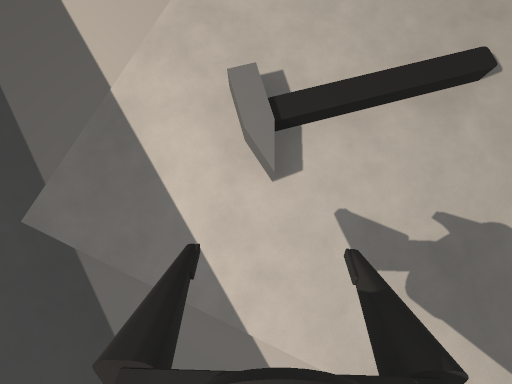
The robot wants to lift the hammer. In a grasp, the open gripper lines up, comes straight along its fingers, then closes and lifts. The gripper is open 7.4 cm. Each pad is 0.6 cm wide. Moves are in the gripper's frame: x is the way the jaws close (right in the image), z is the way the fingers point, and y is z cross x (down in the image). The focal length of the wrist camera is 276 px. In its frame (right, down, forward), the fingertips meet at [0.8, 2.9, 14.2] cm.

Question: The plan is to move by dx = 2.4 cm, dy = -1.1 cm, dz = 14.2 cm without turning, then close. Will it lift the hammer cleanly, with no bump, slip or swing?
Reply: No.
